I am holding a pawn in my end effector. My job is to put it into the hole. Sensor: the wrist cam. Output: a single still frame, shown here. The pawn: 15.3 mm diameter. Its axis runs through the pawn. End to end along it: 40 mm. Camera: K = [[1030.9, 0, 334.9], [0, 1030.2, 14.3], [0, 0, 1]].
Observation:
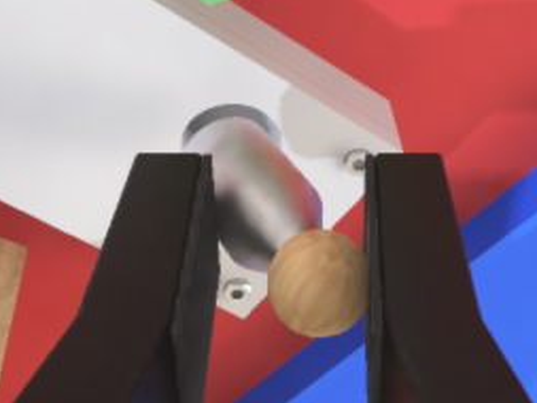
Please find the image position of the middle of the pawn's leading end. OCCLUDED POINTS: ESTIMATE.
[224, 159]
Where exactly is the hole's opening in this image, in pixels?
[231, 145]
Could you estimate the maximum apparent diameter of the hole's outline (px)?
102
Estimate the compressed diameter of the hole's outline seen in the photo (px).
82
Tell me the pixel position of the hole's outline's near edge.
[230, 103]
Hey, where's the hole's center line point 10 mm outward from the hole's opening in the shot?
[232, 183]
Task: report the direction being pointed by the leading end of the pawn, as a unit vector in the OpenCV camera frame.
[-0.46, -0.37, 0.81]
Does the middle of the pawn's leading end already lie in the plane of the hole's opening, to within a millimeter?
No
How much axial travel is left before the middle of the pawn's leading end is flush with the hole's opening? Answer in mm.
9.3 mm
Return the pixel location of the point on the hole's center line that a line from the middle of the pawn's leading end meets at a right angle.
[232, 180]
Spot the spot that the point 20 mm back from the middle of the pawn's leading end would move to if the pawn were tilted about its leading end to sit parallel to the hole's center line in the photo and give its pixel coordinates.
[226, 246]
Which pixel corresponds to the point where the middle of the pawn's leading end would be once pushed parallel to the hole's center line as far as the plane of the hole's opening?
[223, 125]
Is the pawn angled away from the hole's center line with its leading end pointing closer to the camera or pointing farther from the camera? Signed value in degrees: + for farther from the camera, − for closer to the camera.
+5
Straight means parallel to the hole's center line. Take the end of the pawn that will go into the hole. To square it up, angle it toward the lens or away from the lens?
Toward the lens
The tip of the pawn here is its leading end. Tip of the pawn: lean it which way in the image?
Right
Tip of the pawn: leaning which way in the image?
Left
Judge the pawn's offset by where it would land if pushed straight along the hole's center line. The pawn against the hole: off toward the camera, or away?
toward the camera
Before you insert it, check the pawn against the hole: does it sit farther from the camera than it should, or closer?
Closer
